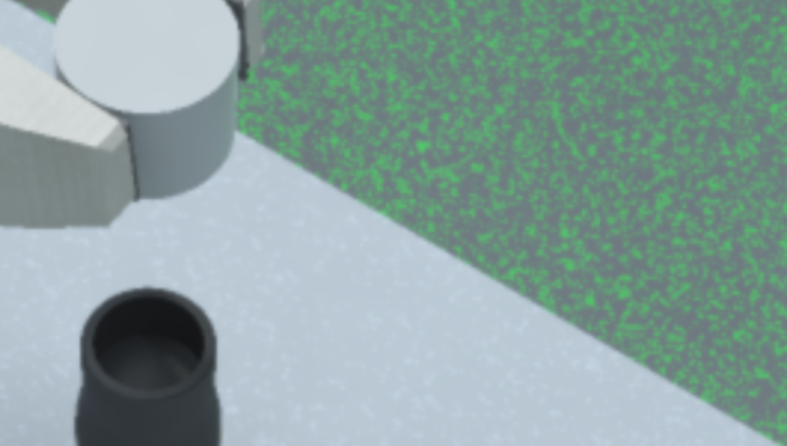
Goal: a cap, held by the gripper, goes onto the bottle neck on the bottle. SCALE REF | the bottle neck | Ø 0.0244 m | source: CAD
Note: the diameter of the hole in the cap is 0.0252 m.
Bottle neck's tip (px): (148, 342)
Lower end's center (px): (146, 129)
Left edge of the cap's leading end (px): (57, 129)
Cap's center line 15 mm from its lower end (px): (146, 69)
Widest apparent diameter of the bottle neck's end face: 131 px
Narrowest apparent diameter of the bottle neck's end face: 110 px
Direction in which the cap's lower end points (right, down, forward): [0.03, 0.55, 0.83]
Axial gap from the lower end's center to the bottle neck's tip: 61.1 mm
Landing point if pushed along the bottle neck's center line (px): (145, 339)
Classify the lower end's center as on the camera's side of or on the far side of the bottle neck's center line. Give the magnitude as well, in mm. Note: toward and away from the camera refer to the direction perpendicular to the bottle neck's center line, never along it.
0.7 mm to the far side
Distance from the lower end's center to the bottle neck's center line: 0.9 mm
